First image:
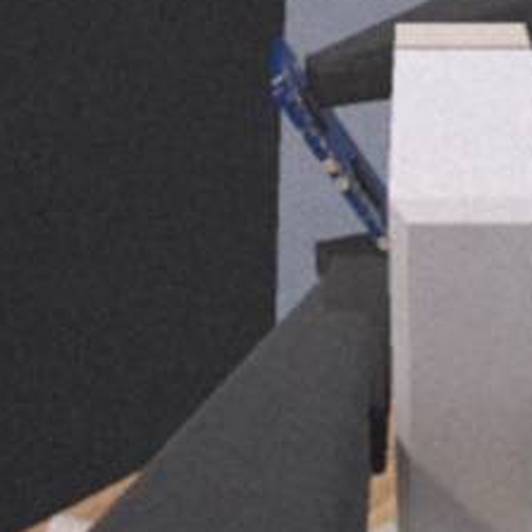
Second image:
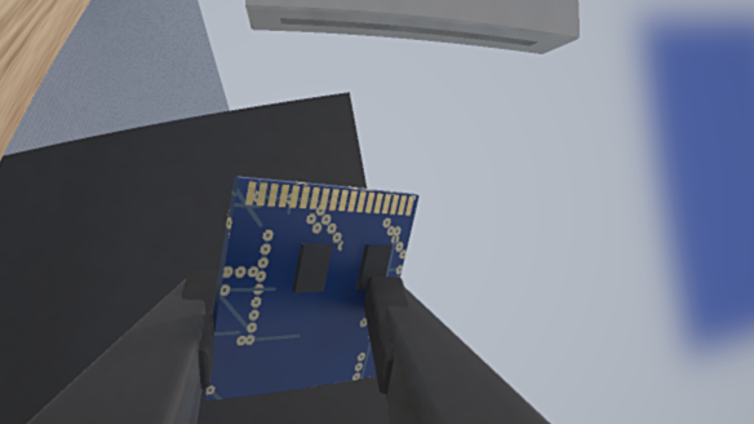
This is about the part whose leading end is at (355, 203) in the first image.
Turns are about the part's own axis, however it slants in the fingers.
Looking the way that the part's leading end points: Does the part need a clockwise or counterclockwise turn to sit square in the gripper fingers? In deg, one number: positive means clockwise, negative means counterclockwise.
-31

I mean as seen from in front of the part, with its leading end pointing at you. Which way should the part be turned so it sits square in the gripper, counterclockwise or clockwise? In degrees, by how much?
clockwise, 31°
